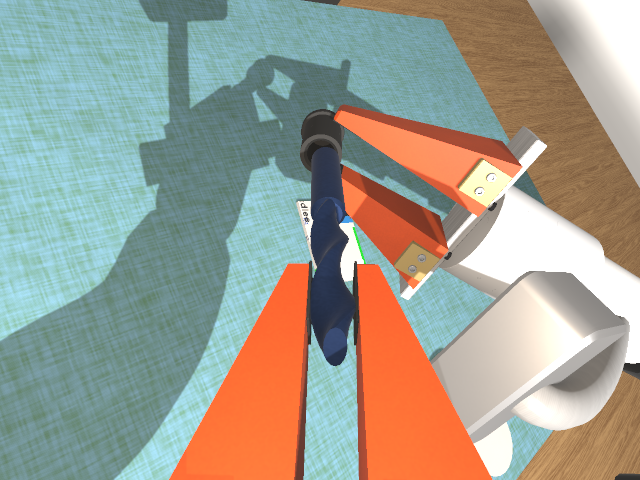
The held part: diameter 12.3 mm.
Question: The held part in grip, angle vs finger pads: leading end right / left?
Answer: Left
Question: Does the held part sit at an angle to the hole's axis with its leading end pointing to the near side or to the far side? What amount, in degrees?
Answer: 1 degree to the far side
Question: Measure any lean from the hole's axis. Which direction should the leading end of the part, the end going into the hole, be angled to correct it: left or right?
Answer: right
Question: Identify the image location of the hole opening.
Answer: (321, 154)
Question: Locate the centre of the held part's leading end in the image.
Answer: (325, 159)
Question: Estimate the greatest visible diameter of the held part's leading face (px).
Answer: 22
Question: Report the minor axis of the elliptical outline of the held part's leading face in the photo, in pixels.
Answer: 21
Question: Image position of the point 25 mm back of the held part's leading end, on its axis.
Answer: (326, 183)
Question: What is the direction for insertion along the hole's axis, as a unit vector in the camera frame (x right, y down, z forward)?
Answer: [0.03, -0.54, 0.84]
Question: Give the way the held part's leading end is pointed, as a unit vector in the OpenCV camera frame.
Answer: [-0.01, -0.53, 0.85]
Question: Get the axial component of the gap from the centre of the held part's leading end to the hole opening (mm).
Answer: 2
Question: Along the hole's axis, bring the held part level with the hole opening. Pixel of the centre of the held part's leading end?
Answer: (325, 157)
